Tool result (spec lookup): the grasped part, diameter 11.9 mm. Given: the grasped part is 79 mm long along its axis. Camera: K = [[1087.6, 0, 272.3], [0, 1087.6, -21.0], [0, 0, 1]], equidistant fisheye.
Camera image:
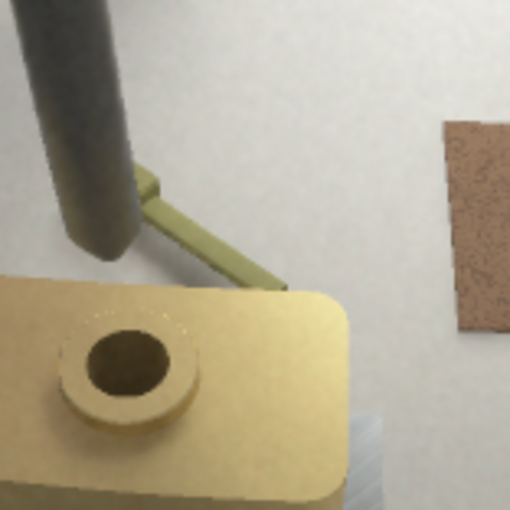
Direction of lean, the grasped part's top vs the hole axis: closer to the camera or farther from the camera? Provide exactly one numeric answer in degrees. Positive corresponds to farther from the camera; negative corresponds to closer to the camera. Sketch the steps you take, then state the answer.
If it were straight, the grasped part would be seen about 42° from end-on
It's seen about 36° from end-on
Its top leans 42 - 36 = 6° closer to the camera, so its tip points farther from the camera
=> -6
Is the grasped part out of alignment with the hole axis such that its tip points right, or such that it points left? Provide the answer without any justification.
Right
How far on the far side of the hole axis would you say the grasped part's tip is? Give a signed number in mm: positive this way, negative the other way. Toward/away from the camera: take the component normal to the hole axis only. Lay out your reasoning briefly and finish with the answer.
Tip at [109, 247], hole at [127, 363]
Gap along the axis ≈ 29.8 mm
Pushed straight in, it lands at [127, 358]
Its miss has a component of 4.8 px farther from the camera
Scale that way ≈ 4.59 px/mm
Offset = 4.8 / 4.59 = 1.0 mm
=> 1.0
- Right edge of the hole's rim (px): [169, 356]
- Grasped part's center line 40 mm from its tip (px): [72, 67]
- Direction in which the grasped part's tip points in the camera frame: [0.01, 0.76, 0.65]
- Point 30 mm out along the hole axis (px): [109, 252]
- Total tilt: 6 degrees
